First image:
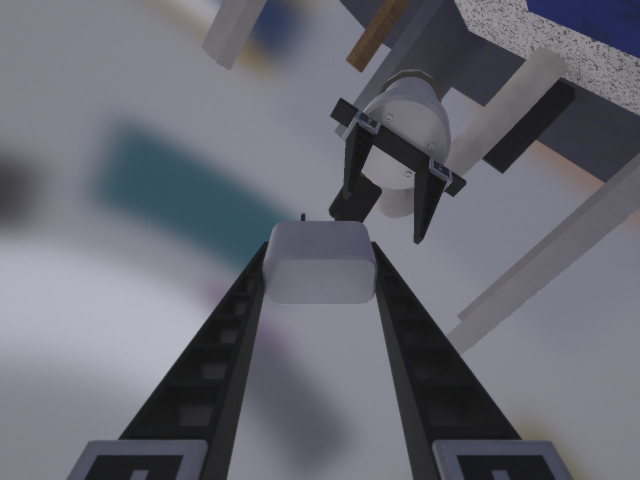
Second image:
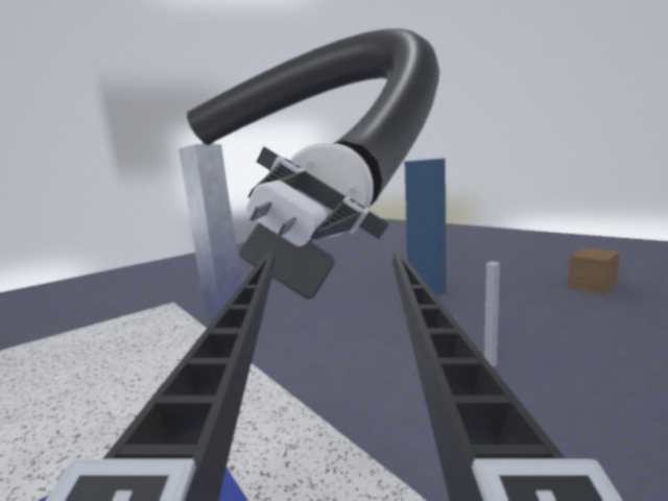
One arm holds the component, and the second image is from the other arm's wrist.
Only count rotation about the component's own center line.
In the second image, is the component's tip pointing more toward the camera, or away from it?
Toward
